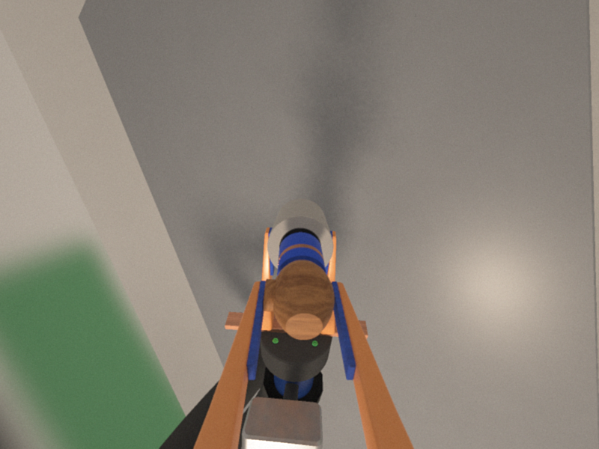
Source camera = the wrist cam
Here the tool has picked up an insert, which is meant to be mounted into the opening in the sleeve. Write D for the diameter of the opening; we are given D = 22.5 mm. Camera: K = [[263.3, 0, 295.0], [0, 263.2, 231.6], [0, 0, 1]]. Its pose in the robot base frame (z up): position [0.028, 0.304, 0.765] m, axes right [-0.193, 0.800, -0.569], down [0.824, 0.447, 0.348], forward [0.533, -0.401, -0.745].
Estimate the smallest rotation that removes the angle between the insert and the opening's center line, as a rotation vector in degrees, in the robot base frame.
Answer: [4, -8, 6]
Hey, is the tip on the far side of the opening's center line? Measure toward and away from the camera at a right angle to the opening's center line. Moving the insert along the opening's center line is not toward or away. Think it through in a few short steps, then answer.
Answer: Tip at (300, 250), opening at (300, 247)
Gap along the axis ≈ 9.2 mm
Pushed straight in, it lands at (300, 244)
Its miss has a component of 3.8 px towards the camera
Scale that way ≈ 1.68 px/mm
Offset = 3.8 / 1.68 = 2.3 mm
So: no
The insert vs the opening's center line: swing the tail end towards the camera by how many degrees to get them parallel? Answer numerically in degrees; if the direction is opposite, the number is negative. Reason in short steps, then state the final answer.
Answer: Tip at (300, 250)
50 mm back along its center line: (304, 324)
If it were straight, that would be at (299, 302)
The difference has a component of 23.6 px away from the camera
At about 2.47 px/mm, that's 23.6 / 2.47 = 9.6 mm
Its tail end leans asin(9.6 / 50) = 11° that way, so its tip points towards the camera
So: +11
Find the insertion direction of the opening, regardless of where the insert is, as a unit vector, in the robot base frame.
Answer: [0.26, -0.49, -0.83]
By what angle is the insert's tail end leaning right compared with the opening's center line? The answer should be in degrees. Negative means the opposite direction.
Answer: +2
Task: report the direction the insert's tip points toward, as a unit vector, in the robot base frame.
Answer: [0.08, -0.57, -0.82]
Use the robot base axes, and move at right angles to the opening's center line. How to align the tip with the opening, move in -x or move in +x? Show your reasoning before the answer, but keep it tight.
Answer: Move right ≈ -0.1 mm, along [-0.18, 0.82, -0.54]
Move away from the camera ≈ 2.2 mm, along [0.95, 0.29, 0.12]
x: -0.1 × -0.18 + 2.2 × 0.95 = 2.1 mm
So: +x
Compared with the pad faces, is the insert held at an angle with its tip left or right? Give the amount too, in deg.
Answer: 0°
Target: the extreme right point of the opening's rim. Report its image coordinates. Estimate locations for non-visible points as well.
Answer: (320, 248)
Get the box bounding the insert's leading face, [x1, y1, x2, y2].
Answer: [280, 232, 320, 266]
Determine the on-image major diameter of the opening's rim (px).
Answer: 40 px
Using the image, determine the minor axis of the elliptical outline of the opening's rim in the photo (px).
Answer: 37 px
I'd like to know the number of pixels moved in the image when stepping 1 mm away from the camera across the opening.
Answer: 1.7
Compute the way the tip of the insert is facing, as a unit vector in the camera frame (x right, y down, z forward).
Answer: [-0.01, -0.47, 0.88]
